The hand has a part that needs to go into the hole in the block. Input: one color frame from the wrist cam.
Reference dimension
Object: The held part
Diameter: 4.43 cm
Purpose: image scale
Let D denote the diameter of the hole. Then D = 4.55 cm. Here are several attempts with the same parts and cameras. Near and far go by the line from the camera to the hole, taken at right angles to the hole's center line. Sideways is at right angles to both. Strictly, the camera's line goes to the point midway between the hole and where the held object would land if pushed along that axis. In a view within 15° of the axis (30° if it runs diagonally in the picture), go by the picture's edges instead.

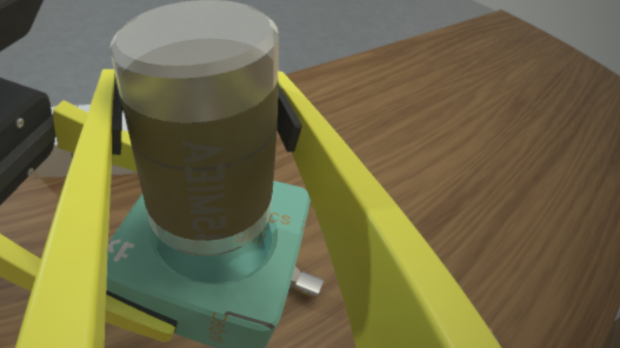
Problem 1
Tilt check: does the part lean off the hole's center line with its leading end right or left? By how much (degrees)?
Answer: right, 5.7°
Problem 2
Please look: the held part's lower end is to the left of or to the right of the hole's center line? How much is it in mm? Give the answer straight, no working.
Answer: left, 2.4 mm
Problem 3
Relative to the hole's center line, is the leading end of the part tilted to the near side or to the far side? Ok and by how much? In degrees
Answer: far side, 1.4°

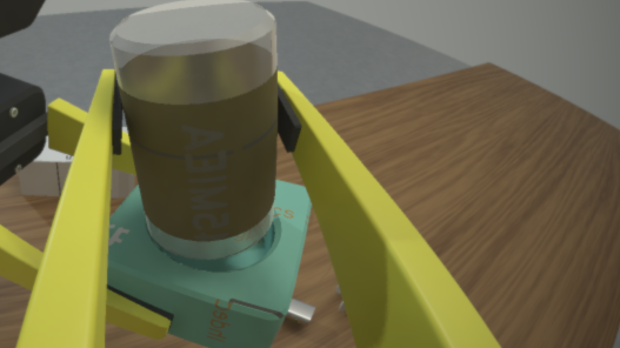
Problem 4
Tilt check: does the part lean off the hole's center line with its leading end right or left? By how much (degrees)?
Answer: right, 9.3°
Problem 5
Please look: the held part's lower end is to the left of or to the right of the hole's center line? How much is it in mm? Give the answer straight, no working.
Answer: left, 1.7 mm
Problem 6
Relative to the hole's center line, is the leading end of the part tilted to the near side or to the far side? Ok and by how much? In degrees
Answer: far side, 3.7°

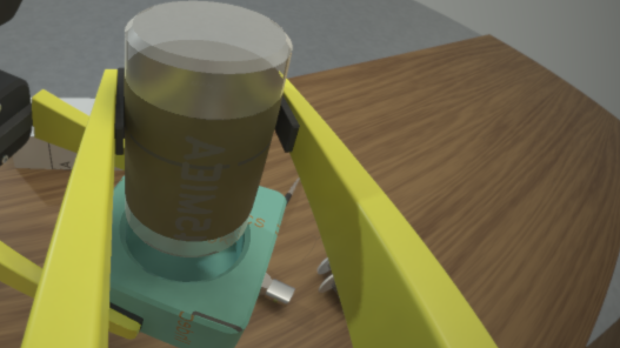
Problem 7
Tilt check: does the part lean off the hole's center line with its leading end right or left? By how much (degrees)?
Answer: 0.0°
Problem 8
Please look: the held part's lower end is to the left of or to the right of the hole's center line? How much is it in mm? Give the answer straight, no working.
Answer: left, 0.5 mm
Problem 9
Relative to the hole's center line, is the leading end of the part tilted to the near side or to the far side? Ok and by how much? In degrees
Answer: 0.0°

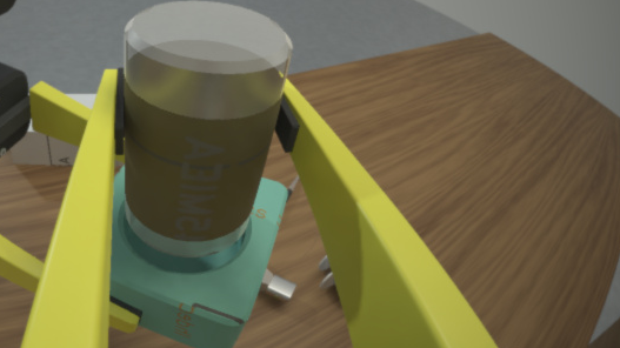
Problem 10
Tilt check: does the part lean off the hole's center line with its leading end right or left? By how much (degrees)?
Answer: right, 0.1°
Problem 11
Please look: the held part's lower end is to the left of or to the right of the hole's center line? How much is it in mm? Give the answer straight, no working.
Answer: right, 0.1 mm
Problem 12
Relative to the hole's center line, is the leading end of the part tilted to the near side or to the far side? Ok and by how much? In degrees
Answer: 0.0°

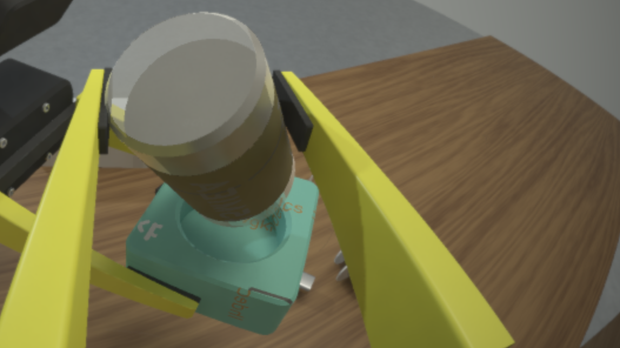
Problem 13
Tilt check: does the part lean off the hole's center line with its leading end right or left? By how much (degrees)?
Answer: right, 16.7°
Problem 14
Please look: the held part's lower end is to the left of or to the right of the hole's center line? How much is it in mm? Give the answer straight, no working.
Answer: left, 2.1 mm
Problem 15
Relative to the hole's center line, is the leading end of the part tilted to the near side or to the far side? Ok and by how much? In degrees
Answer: far side, 30.1°

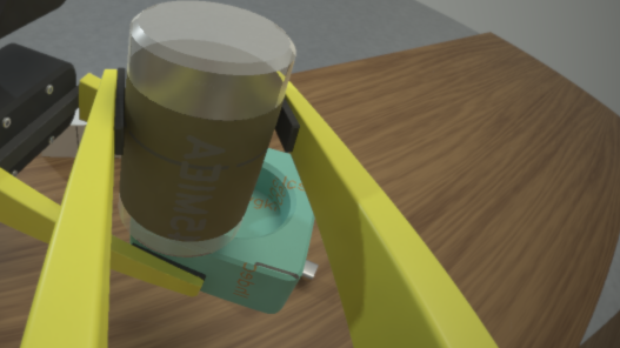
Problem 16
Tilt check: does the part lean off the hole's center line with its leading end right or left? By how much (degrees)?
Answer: left, 3.1°
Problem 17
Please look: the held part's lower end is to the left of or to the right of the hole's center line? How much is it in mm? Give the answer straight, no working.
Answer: left, 20.8 mm

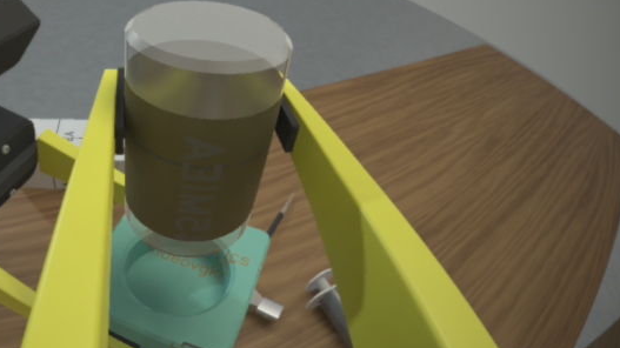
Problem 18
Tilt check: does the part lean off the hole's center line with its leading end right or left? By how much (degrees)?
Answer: 0.0°
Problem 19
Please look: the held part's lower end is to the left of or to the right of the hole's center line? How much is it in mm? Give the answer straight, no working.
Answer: 0.0 mm
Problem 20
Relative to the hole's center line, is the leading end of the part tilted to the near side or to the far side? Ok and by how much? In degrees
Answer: 0.0°

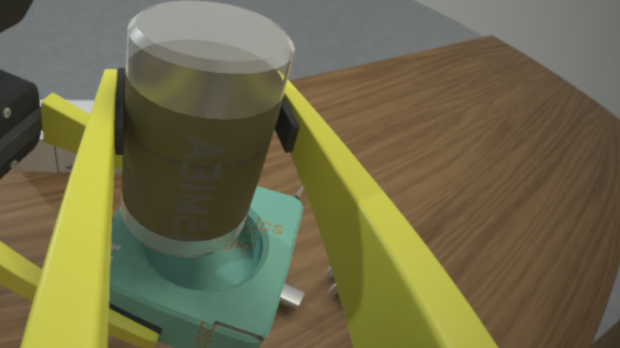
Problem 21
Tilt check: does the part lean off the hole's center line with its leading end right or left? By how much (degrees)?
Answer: left, 1.8°
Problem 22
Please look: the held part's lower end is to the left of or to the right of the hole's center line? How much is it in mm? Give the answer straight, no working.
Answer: left, 9.0 mm
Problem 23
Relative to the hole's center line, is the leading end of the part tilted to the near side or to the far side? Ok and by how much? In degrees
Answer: near side, 0.6°
